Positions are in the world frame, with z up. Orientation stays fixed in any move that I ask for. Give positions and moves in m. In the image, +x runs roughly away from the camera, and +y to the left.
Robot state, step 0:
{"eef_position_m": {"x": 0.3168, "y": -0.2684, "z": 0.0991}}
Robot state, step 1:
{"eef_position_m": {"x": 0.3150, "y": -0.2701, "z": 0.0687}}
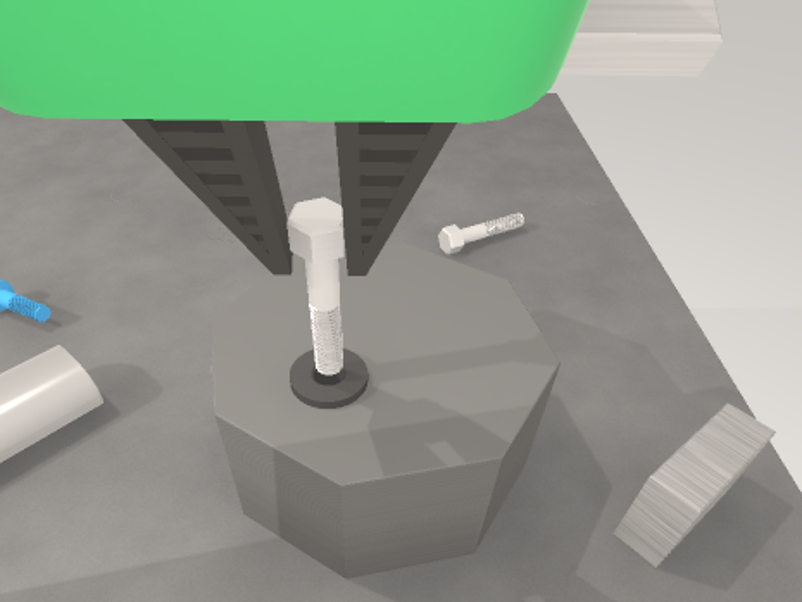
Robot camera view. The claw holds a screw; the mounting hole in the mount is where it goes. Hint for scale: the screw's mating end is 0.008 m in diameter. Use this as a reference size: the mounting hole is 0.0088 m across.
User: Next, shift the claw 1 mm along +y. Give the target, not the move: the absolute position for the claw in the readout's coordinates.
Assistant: {"x": 0.3150, "y": -0.2691, "z": 0.0687}
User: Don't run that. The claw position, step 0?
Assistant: {"x": 0.3168, "y": -0.2684, "z": 0.0991}
